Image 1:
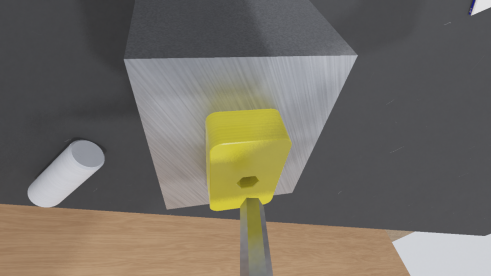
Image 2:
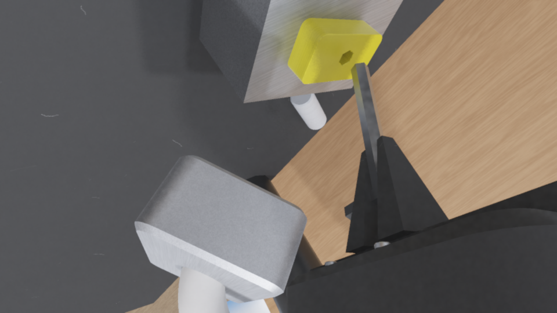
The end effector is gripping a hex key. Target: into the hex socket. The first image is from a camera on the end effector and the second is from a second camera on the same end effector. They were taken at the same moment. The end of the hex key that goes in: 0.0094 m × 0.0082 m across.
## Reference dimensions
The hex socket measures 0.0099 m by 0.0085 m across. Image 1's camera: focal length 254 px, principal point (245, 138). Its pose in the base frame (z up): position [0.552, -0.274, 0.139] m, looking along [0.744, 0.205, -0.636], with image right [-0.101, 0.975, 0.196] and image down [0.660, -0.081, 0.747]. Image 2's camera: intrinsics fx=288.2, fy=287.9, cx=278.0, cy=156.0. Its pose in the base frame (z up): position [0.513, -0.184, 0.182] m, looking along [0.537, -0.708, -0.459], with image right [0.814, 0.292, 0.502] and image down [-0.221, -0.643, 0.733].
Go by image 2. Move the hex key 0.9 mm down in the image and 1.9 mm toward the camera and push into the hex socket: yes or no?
No. Swing the hex key's tail end 23° up in the image and 20° away from the camera, pivoting on its leading end. Then make that move, and guide it straight in.
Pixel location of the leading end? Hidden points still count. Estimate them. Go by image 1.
(251, 205)
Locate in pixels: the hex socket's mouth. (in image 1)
(247, 182)
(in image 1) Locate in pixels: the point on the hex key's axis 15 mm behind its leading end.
(253, 231)
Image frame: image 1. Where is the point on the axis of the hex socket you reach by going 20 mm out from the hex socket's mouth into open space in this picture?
(258, 229)
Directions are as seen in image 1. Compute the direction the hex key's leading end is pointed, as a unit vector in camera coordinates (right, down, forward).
[-0.02, -0.36, 0.93]
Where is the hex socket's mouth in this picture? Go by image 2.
(346, 58)
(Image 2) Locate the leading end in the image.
(359, 67)
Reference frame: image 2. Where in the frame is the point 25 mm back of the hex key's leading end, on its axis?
(366, 102)
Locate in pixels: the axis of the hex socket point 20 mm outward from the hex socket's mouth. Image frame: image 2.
(369, 79)
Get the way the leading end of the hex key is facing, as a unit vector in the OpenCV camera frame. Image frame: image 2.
[-0.01, -0.87, 0.50]
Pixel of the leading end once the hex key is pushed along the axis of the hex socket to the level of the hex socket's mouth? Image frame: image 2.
(348, 58)
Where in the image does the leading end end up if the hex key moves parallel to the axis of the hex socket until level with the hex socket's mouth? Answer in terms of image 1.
(247, 185)
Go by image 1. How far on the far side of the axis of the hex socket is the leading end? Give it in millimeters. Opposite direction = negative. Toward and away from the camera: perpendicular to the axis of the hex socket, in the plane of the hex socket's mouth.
2.0
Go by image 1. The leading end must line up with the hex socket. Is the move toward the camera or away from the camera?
toward
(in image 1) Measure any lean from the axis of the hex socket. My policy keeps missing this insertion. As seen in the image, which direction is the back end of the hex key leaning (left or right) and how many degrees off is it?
Left, 6 degrees
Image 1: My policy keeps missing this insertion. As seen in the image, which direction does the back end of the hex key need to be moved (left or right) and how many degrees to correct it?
Right, 6 degrees
